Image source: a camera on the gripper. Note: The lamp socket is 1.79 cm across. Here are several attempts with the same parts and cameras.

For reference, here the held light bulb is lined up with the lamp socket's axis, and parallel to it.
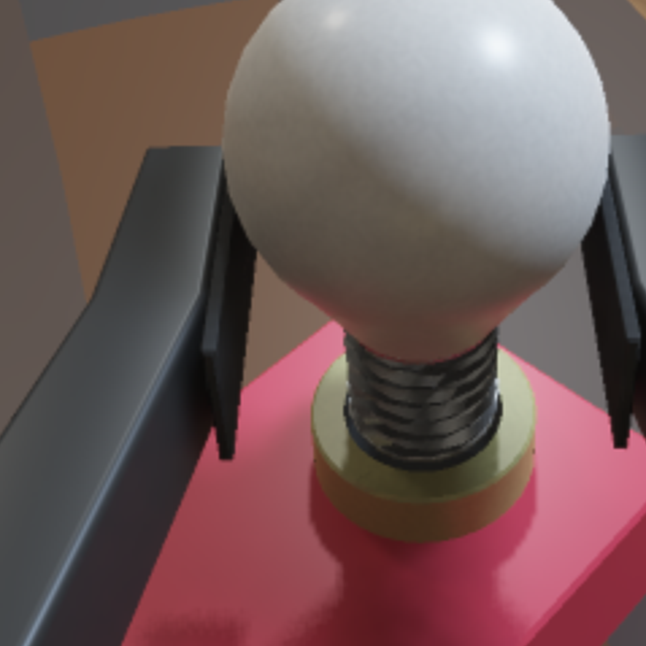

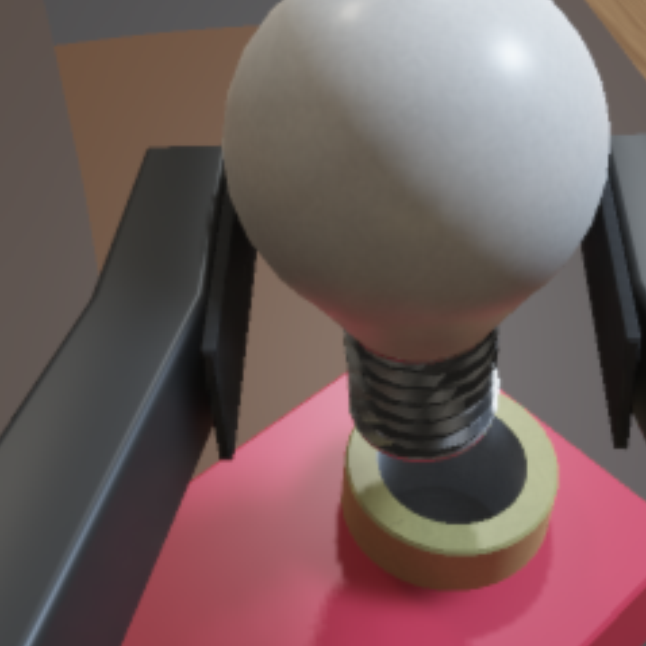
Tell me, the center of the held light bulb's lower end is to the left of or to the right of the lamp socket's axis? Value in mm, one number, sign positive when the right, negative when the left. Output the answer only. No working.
-4
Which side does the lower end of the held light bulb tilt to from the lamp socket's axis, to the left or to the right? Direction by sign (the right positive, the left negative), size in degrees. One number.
6
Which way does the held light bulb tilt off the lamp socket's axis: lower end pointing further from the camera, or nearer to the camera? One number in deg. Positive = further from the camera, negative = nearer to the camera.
1
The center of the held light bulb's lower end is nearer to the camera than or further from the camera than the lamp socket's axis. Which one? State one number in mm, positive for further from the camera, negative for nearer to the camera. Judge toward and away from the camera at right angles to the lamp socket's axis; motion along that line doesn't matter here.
-2

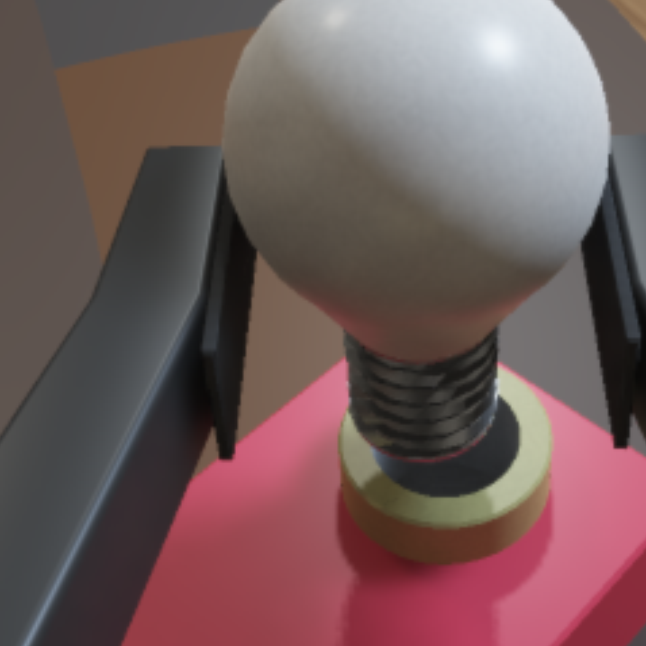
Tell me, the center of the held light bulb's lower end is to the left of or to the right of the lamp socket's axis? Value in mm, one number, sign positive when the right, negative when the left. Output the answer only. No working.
-2
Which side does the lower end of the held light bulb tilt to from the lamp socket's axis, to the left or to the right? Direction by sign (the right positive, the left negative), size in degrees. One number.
0
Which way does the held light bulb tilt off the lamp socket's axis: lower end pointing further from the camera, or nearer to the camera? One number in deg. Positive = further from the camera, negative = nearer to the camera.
0
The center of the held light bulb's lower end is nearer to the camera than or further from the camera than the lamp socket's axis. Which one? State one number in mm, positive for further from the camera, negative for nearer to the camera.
-3

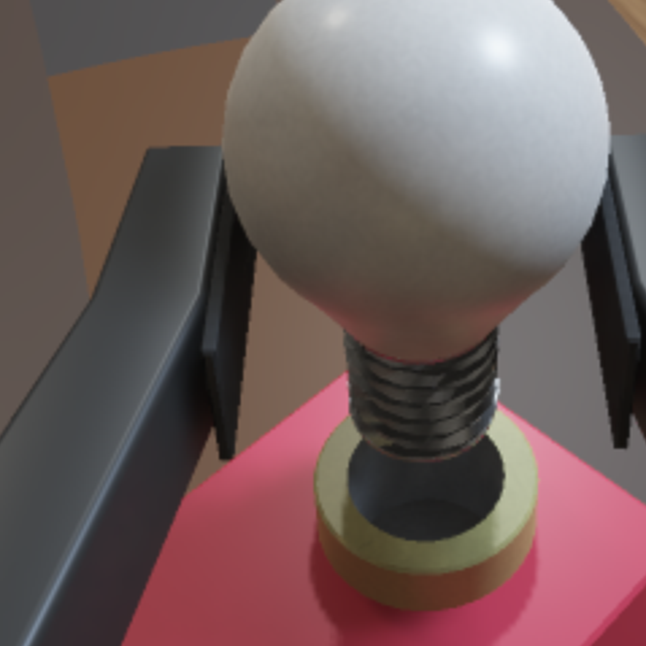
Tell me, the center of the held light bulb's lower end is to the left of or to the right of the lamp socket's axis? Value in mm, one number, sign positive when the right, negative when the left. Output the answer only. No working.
0
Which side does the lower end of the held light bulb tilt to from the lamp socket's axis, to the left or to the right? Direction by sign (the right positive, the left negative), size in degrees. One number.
0
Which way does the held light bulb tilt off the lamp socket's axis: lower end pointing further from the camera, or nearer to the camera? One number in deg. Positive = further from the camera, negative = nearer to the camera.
0
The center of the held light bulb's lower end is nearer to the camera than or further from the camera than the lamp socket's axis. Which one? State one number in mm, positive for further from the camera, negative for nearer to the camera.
4

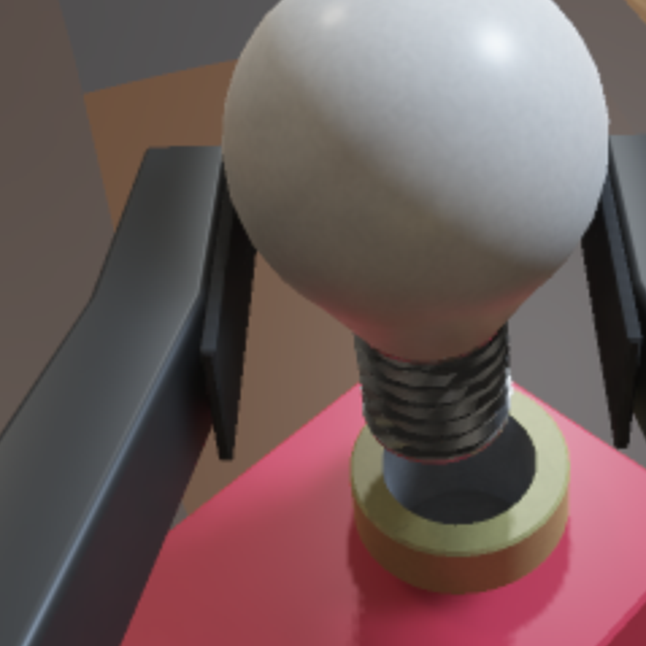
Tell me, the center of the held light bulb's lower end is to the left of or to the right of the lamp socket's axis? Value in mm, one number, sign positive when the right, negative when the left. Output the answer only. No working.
-2
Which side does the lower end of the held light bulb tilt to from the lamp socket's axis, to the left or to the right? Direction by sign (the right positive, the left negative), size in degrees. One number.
1
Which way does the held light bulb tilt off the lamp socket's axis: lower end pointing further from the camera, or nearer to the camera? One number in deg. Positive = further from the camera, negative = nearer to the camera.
1
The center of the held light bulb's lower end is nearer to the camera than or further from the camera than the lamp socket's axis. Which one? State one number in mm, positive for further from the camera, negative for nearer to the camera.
1

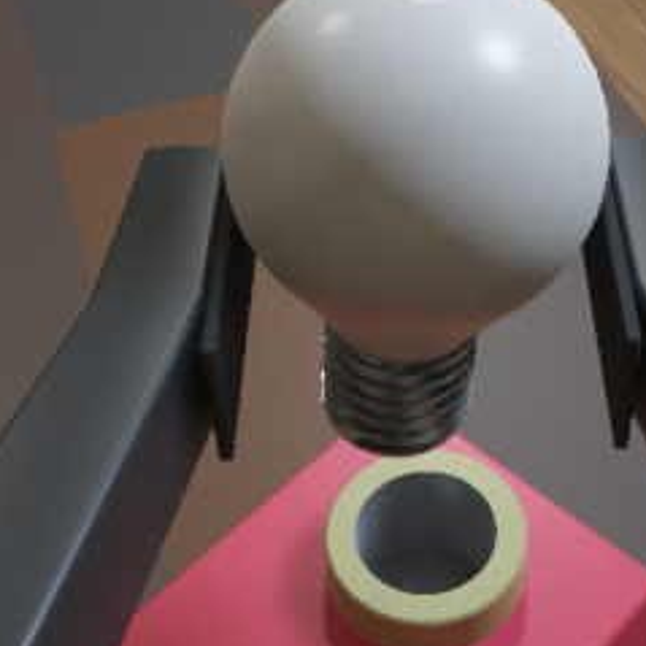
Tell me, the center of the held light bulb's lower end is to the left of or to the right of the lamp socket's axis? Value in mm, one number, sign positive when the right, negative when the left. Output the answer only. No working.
-3
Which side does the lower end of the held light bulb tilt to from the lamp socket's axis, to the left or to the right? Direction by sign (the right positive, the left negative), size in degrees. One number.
-5
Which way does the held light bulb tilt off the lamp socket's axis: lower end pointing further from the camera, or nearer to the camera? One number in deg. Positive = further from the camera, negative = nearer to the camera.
1
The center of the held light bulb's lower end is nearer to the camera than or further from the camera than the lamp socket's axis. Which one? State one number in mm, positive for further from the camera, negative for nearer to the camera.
0
